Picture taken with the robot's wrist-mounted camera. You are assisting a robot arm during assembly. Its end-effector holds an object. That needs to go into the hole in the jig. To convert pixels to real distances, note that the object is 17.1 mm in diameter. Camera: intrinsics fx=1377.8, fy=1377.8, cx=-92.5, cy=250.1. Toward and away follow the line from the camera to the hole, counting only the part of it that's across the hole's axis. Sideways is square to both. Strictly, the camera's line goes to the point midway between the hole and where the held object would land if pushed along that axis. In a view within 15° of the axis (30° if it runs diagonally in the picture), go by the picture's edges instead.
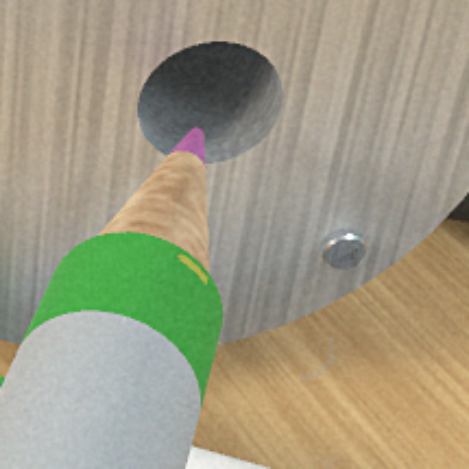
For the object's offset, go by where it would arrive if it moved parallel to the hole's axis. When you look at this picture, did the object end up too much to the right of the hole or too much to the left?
left
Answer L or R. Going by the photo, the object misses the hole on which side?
L
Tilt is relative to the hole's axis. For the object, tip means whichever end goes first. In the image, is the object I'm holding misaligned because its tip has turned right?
Yes
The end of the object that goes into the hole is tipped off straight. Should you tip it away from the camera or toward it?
toward
